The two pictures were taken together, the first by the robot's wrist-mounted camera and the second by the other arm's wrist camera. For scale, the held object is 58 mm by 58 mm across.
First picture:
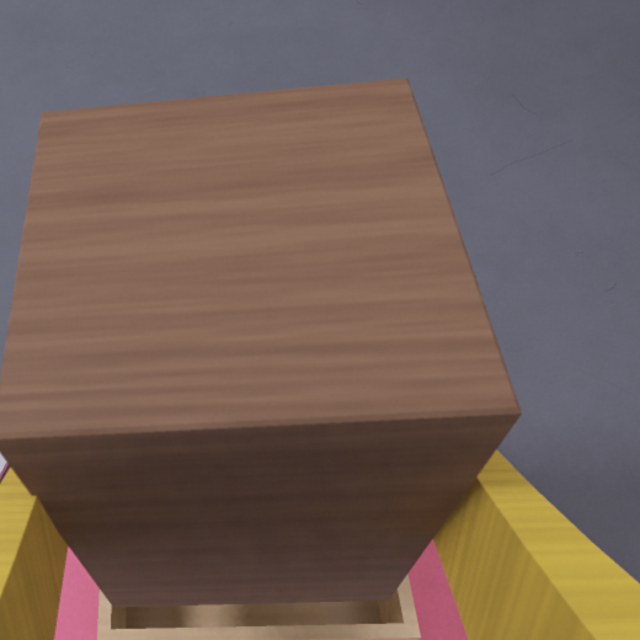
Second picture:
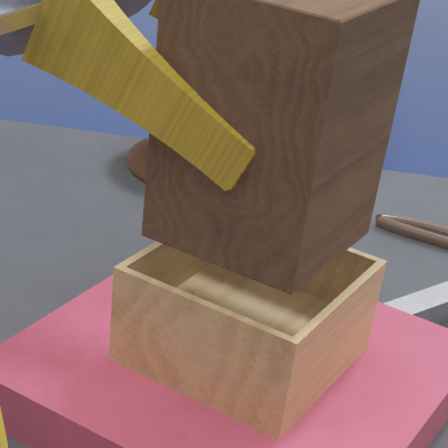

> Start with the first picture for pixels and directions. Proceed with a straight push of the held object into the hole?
Yes. It's lined up and straight, so slide it straight in.
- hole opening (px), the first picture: (244, 487)
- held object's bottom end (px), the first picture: (239, 475)
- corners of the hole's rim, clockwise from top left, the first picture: (120, 381), (355, 369), (404, 623), (110, 629)
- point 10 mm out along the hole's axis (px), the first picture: (244, 471)
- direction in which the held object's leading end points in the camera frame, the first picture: [0.11, 0.56, 0.82]
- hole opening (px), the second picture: (254, 263)
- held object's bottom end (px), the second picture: (257, 234)
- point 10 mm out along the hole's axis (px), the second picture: (258, 238)
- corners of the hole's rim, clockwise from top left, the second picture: (125, 266), (224, 205), (376, 261), (292, 336)
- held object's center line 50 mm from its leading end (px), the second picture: (279, 95)
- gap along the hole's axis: 10.6 mm
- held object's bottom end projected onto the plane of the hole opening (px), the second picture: (253, 261)
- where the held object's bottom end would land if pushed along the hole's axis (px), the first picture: (239, 491)
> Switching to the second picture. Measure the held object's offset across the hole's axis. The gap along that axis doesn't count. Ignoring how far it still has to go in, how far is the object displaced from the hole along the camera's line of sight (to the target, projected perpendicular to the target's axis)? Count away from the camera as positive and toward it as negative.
+1.6 mm
